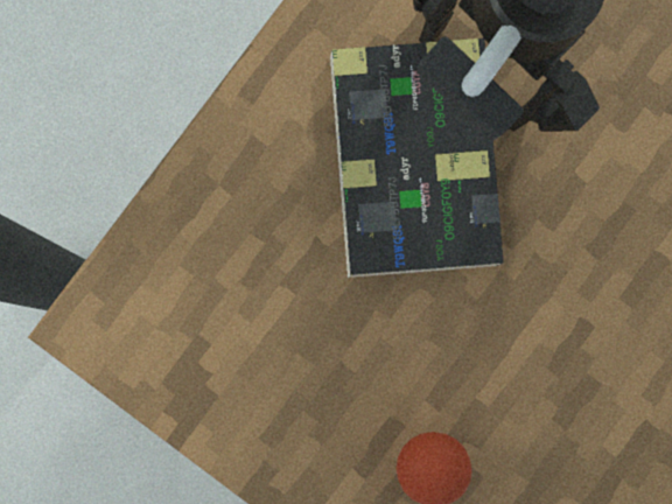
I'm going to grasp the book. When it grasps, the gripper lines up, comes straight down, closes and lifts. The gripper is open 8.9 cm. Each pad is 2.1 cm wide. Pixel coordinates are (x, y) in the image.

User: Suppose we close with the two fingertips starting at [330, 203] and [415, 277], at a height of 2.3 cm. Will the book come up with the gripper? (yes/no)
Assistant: no
